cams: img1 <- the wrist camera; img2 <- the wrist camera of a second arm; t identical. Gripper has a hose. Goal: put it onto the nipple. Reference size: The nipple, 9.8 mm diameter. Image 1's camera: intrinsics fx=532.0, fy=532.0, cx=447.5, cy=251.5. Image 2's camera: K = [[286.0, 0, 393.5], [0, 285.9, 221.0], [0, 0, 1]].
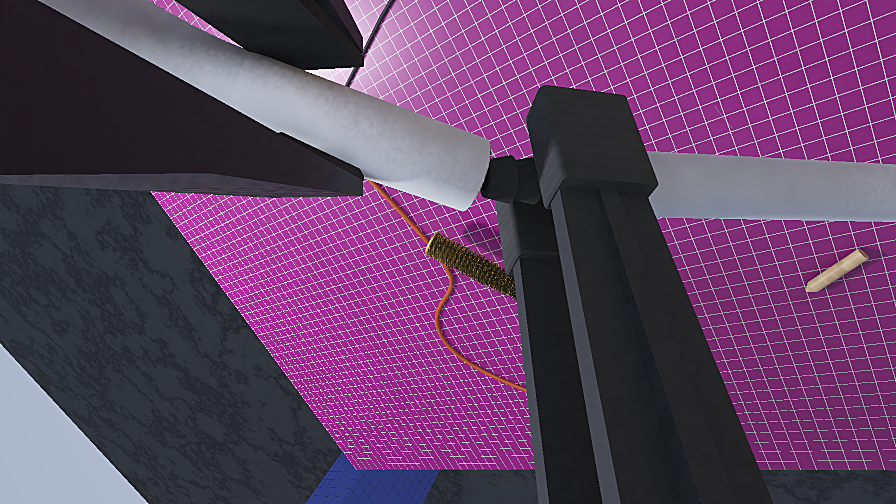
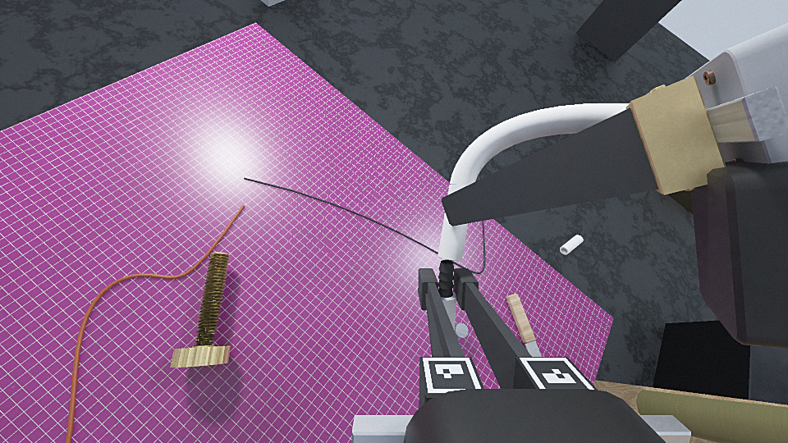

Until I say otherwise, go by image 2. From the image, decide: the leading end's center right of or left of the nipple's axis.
Right
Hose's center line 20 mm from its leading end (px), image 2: (454, 226)
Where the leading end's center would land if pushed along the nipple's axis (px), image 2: (449, 262)
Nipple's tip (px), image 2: (446, 262)

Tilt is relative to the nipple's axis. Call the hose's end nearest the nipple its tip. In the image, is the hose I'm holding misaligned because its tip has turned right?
No

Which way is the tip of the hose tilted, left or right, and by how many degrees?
Left, 6 degrees
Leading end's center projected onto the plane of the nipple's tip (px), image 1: (487, 176)
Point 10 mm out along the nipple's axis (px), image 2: (447, 246)
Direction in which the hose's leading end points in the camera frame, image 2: [-0.16, 0.99, 0.00]
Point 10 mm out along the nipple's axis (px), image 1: (436, 177)
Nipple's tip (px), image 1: (485, 178)
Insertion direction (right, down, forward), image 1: [0.97, 0.00, 0.25]
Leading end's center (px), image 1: (475, 175)

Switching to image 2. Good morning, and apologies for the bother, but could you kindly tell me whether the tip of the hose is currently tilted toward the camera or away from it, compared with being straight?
Toward
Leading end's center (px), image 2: (449, 258)
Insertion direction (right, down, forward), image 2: [0.00, 0.97, 0.25]
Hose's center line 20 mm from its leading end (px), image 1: (378, 141)
